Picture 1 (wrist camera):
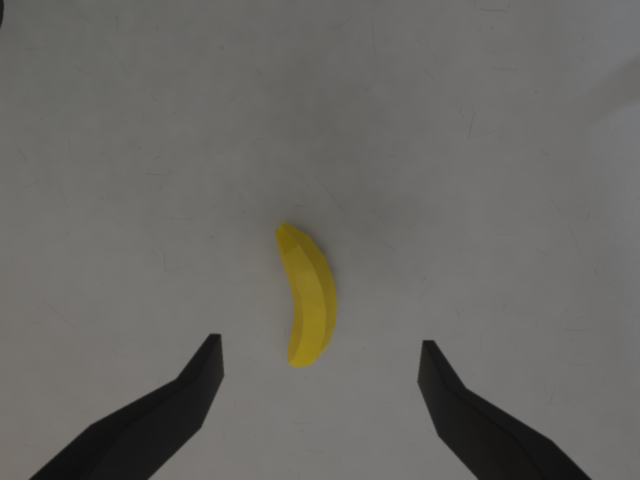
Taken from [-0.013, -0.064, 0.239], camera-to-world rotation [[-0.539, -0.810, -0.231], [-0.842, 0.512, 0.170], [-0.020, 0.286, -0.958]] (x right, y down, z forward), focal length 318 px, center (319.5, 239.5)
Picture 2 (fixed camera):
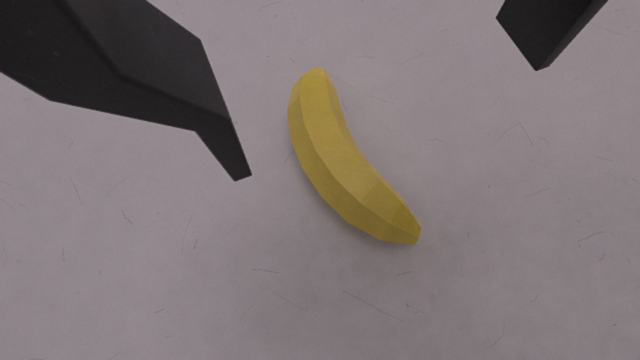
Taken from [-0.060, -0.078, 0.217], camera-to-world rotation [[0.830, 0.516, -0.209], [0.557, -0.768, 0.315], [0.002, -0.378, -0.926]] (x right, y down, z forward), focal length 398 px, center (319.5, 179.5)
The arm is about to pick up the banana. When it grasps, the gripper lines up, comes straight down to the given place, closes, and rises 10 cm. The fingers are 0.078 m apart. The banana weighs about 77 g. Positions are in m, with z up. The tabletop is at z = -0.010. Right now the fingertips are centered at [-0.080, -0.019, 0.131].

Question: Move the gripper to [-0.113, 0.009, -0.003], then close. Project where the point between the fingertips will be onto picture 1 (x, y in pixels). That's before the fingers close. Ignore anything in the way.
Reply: [316, 299]

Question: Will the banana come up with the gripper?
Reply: Yes.
